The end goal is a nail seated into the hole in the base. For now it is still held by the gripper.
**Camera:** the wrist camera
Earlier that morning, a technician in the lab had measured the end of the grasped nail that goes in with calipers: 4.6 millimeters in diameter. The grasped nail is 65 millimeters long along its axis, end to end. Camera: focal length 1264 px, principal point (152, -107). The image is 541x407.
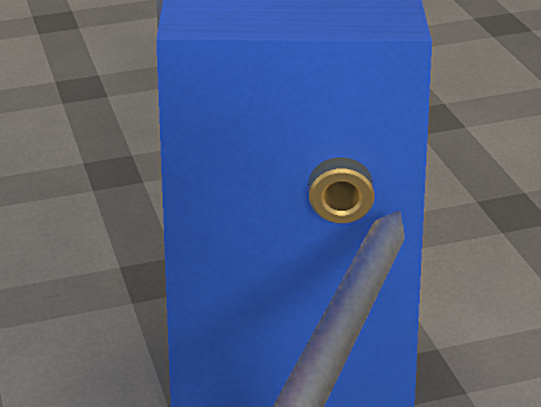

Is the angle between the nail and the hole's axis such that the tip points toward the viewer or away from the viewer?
Away

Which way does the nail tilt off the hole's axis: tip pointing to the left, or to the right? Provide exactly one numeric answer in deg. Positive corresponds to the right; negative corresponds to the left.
16
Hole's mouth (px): (341, 198)
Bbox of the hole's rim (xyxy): [324, 183, 359, 212]
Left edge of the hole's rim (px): (324, 199)
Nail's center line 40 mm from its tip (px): (321, 362)
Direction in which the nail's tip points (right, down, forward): [0.39, -0.18, 0.90]
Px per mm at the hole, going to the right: 7.1
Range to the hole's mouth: 18.5 cm
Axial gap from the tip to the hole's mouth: 3.6 mm
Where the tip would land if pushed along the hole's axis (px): (395, 197)
